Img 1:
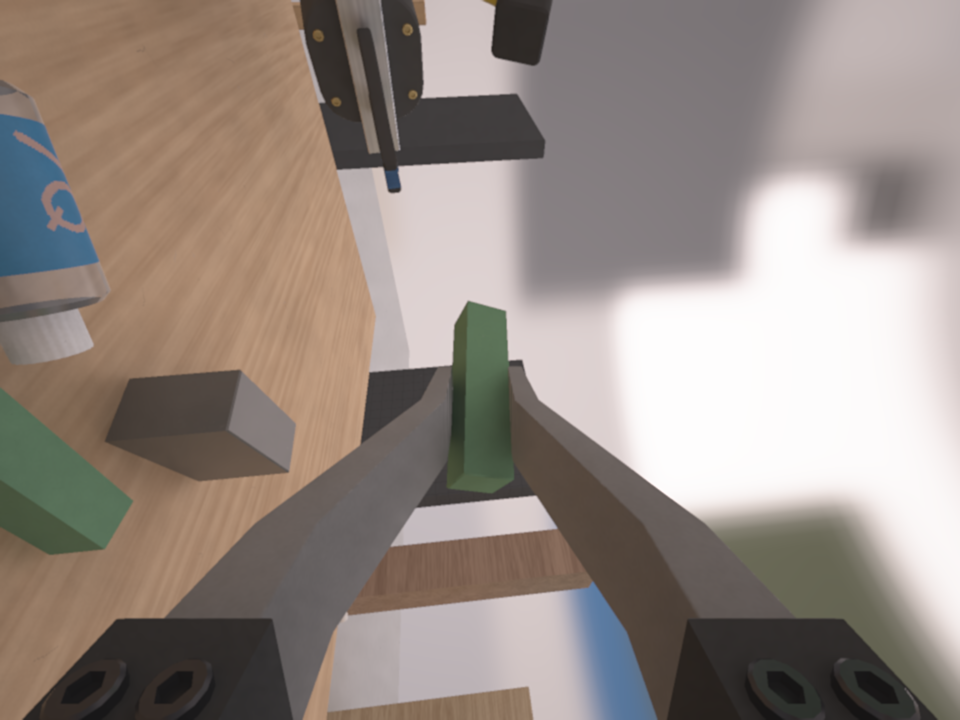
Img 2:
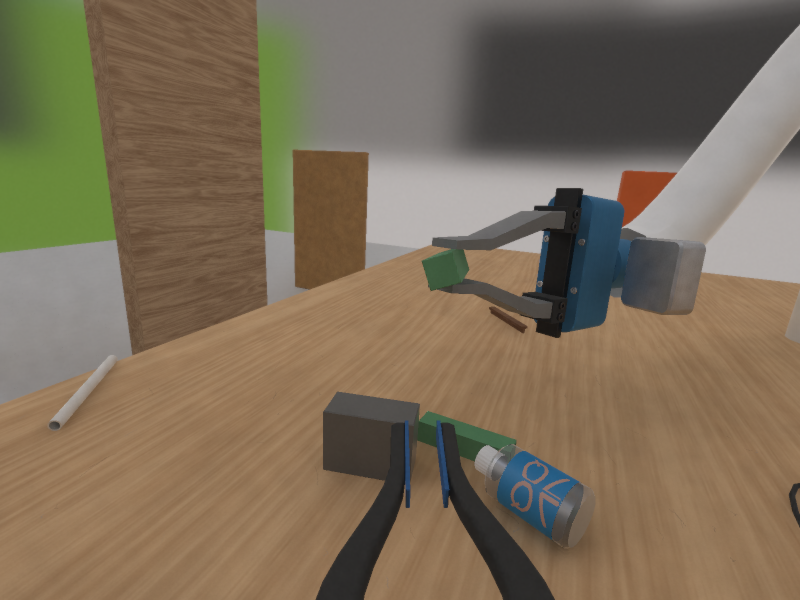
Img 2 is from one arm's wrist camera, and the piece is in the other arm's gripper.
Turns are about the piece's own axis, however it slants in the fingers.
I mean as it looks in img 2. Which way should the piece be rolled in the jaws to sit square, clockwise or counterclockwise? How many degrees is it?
clockwise, 22°
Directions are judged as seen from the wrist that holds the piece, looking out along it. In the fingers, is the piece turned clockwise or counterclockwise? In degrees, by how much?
clockwise, 22°
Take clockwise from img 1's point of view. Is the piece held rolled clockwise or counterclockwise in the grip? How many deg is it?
clockwise, 22°
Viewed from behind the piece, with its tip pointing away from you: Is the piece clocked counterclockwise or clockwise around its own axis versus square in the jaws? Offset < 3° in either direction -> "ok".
clockwise
